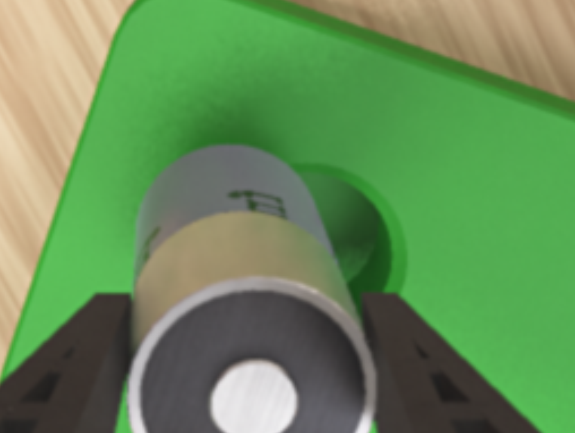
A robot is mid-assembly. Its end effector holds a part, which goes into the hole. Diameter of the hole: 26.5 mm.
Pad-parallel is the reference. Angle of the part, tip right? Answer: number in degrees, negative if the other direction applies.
-4
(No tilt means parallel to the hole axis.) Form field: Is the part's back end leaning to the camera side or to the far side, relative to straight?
The back end leans 3° to the far side.
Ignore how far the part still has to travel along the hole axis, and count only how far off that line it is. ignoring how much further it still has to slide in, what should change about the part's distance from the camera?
make it farther
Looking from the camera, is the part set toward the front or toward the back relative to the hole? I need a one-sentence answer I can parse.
It is set toward the front.
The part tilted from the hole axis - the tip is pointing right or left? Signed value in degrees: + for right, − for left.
-3
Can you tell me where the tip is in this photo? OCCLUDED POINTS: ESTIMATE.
(227, 231)
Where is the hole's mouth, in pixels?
(305, 261)
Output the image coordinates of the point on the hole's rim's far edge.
(312, 344)
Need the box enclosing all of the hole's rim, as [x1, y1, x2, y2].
[217, 176, 394, 345]
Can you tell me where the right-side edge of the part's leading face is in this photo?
(317, 222)
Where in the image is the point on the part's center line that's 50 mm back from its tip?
(253, 397)
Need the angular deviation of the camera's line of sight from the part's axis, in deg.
20°
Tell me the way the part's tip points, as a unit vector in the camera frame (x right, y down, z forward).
[-0.07, -0.24, 0.97]
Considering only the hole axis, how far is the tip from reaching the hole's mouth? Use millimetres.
7.8 mm
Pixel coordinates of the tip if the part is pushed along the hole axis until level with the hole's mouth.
(227, 216)
